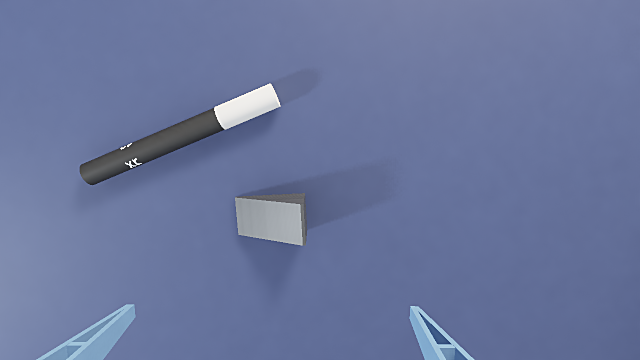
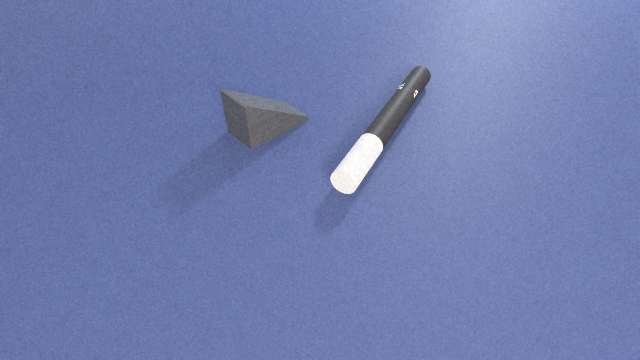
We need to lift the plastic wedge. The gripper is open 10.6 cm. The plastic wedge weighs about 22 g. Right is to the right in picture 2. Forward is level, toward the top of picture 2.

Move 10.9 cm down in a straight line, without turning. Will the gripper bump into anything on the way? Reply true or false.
false
